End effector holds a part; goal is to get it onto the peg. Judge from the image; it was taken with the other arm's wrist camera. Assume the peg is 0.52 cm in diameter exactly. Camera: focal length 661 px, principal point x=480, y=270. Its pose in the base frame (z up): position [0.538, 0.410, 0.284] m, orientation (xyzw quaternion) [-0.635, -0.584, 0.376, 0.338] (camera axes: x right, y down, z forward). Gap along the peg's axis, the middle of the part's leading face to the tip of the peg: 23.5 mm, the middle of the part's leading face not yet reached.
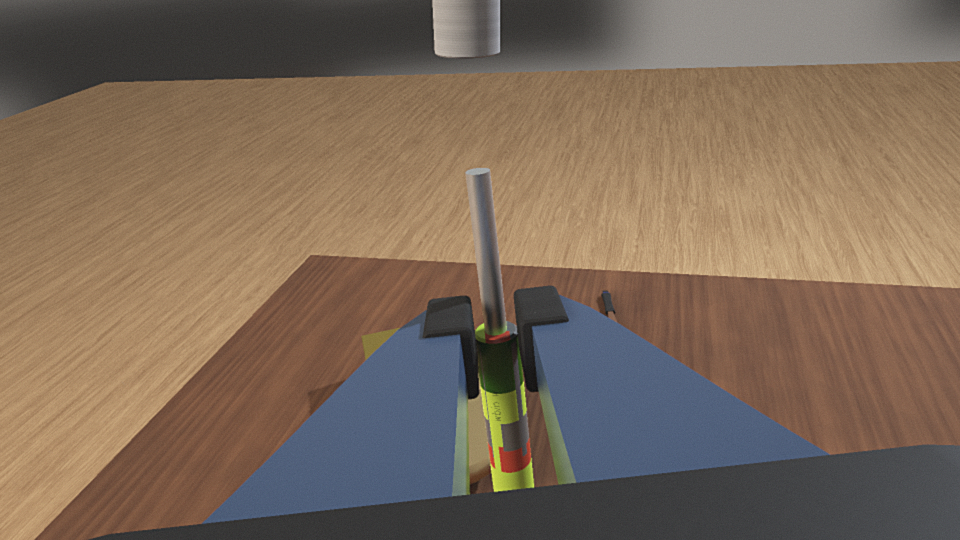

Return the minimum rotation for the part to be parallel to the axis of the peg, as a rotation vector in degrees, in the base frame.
[5, -3, 0]
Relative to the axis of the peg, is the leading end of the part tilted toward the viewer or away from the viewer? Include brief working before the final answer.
If it were straight, the part would be seen about 85° from end-on
It's seen about 81° from end-on
Its rear end leans 85 - 81 = 4° toward the viewer, so its leading end points away from the viewer
Answer: away
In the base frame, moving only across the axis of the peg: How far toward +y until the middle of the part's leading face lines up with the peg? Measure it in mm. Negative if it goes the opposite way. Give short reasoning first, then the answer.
Move to the right ≈ -0.6 mm, along [-0.01, 1.00, 0.02]
Move away from the viewer ≈ -0.9 mm, along [-0.99, 0.00, -0.10]
y: -0.6 × 1.0 + -0.9 × 0.0 = -0.6 mm
Answer: -0.6
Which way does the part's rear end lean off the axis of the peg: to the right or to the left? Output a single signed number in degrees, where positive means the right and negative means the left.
+5
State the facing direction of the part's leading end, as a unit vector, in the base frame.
[0.04, -0.07, -1.00]
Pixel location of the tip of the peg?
x=477, y=171
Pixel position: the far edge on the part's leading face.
x=467, y=48
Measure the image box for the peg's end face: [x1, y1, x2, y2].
[465, 167, 490, 174]
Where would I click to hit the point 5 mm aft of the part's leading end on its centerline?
x=466, y=26
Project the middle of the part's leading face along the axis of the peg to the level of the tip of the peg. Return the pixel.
x=480, y=169
